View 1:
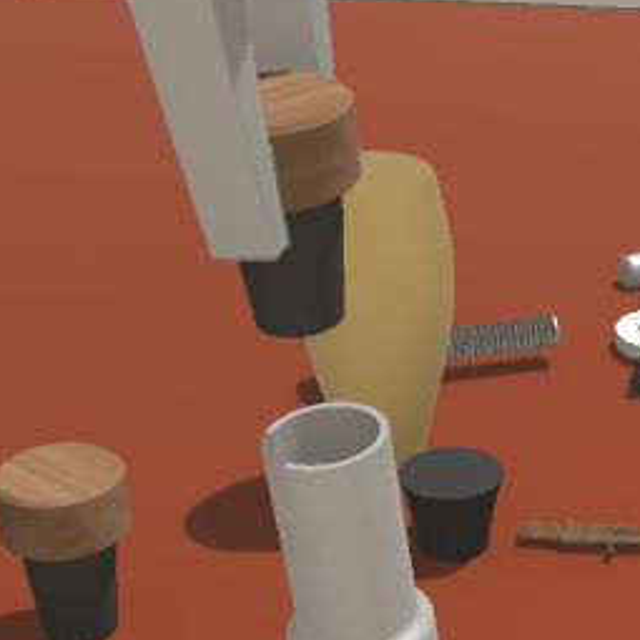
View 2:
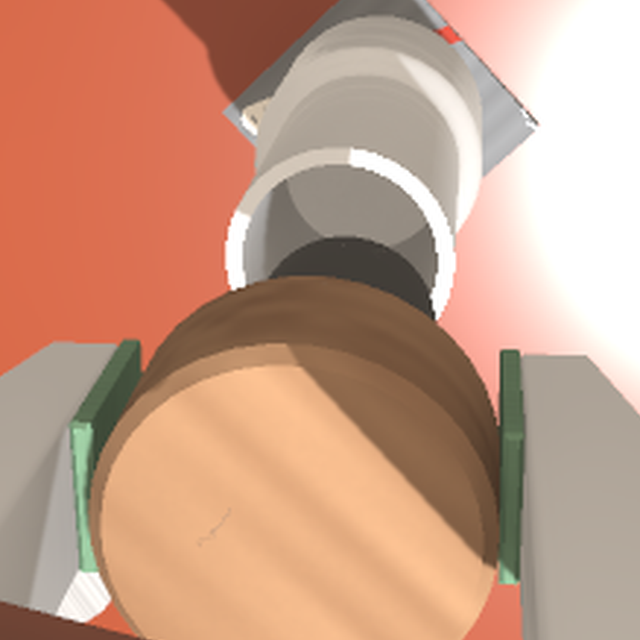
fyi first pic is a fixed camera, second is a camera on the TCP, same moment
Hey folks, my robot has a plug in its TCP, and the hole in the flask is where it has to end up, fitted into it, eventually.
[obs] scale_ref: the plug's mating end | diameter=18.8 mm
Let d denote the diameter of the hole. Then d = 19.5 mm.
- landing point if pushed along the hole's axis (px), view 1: (321, 427)
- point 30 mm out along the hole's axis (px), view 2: (309, 367)
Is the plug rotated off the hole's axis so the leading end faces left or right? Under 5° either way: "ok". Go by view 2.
ok
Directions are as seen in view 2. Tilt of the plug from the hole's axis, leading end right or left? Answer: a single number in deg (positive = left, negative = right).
0
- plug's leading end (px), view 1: (300, 316)
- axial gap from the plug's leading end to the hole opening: 22.3 mm
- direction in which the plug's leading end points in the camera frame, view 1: [0.02, 0.84, 0.54]
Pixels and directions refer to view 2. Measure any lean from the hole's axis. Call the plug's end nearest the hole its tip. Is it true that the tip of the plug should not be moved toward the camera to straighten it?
Yes
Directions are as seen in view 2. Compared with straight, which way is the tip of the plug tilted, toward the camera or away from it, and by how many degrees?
Toward the camera, 2°
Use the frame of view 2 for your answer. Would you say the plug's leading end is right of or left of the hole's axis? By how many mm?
2.1 mm right
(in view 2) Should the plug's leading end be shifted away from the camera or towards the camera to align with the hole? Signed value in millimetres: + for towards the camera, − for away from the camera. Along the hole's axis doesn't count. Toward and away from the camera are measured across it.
-2.0
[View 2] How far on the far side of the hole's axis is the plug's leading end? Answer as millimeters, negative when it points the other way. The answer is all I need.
-2.0
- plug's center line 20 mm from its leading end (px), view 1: (284, 208)
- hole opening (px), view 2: (339, 261)
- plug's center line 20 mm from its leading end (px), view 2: (322, 419)
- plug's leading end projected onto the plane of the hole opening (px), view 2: (365, 248)
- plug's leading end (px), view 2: (347, 321)
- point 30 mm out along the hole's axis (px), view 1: (296, 282)
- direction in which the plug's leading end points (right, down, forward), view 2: [0.05, -0.41, 0.91]
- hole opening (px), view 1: (325, 435)
